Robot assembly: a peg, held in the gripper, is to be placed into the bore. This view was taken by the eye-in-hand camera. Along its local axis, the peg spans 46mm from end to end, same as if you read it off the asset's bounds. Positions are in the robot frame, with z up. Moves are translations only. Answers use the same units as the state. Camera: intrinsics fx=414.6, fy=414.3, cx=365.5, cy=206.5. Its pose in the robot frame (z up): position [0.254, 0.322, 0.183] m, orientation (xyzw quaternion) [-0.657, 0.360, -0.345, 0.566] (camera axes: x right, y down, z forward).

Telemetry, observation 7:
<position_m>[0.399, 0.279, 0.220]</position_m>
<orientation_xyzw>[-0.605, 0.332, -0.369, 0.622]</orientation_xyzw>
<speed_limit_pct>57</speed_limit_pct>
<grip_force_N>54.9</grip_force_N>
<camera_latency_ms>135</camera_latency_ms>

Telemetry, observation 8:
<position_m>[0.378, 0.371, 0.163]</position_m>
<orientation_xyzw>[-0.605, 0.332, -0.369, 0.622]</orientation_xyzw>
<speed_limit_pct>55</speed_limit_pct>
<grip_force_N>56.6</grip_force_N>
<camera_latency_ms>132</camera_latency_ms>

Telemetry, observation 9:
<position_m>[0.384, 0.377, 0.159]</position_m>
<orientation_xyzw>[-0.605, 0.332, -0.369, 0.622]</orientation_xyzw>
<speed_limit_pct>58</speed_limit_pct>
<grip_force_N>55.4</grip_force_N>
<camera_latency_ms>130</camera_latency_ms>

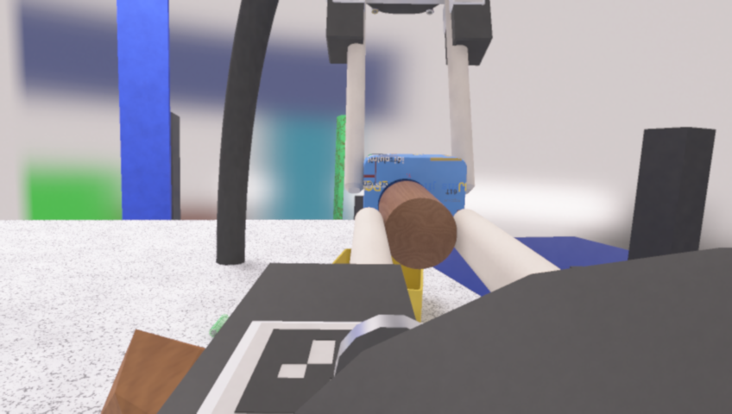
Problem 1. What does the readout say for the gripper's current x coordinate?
0.384

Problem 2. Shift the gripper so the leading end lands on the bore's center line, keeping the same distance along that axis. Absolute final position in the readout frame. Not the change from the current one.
[0.384, 0.377, 0.159]

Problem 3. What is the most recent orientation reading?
[-0.605, 0.332, -0.369, 0.622]

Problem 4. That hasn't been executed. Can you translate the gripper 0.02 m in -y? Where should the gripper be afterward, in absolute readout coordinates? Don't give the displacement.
[0.384, 0.357, 0.159]
